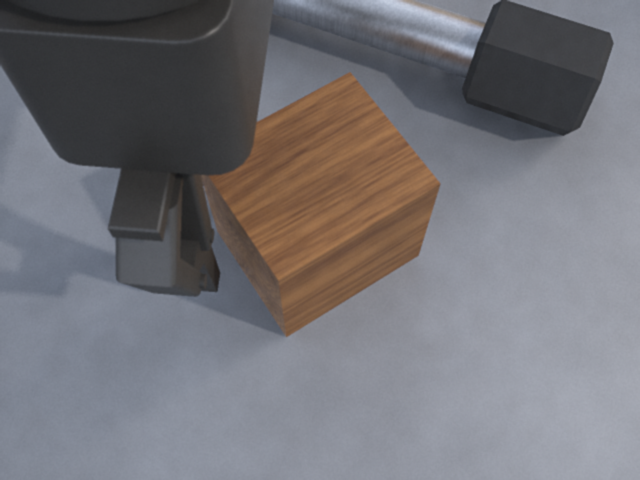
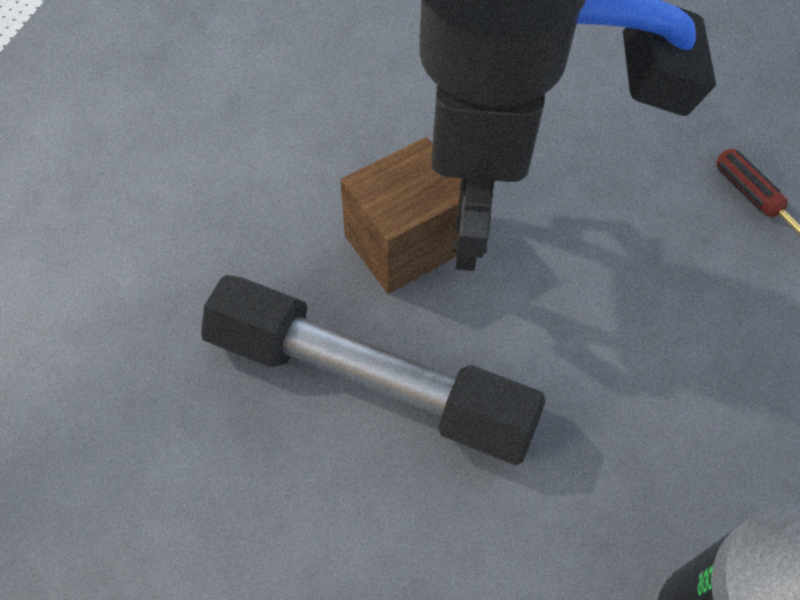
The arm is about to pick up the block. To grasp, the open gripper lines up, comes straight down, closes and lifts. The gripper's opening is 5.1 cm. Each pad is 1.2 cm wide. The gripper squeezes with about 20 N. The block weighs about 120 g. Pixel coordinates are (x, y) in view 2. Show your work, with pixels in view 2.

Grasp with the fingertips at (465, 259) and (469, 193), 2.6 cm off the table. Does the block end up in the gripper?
Way in: clear.
The fingers overlap it by 3.5 cm from their tips.
They meet a corner or a slope.
That's too steep for friction to hold.
Answer: No
